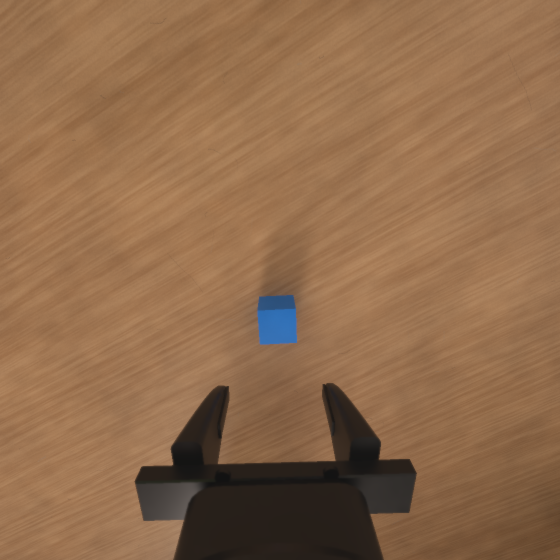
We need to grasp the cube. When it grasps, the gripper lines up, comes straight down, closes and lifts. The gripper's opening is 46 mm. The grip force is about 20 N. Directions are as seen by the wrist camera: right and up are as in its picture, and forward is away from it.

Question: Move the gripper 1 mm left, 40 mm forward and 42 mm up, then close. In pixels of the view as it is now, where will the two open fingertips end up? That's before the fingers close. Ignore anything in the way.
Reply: [239, 300] and [311, 299]

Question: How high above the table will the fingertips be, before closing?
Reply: 10 mm

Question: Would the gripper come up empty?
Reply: No

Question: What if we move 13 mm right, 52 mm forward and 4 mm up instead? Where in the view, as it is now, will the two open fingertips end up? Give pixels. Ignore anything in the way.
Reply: [262, 355] and [330, 354]

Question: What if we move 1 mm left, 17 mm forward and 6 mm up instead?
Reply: [232, 368] and [315, 367]

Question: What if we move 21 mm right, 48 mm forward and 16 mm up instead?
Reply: [273, 339] and [342, 338]

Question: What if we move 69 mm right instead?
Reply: [368, 392] and [459, 389]
